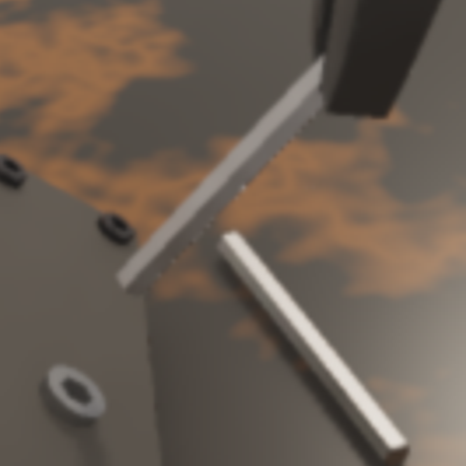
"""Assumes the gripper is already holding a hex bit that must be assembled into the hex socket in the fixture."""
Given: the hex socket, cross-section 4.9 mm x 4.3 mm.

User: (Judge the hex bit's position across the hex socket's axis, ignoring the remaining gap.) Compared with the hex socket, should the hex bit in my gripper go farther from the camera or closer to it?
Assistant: It should go closer to the camera.
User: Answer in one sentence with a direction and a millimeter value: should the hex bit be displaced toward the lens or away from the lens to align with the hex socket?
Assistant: It should be displaced 8.8 mm toward the lens.
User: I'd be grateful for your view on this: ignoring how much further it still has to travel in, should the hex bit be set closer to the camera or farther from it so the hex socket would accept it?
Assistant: closer
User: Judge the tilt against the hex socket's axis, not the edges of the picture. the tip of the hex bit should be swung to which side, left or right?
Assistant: right
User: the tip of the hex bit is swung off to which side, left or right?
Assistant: left
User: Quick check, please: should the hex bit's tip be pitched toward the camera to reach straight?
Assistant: Yes
